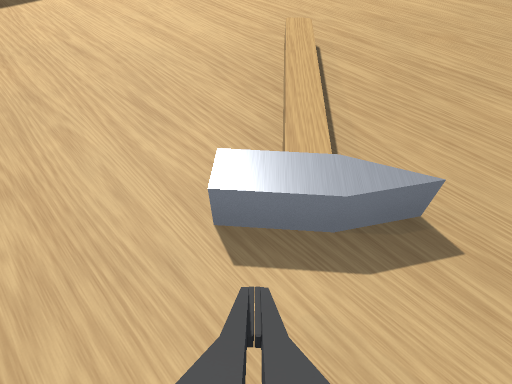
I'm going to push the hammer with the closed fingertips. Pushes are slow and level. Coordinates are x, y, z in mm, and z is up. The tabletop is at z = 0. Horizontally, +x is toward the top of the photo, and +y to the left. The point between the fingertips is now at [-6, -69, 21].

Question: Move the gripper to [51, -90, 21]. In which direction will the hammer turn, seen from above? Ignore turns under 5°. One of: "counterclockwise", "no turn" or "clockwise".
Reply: no turn
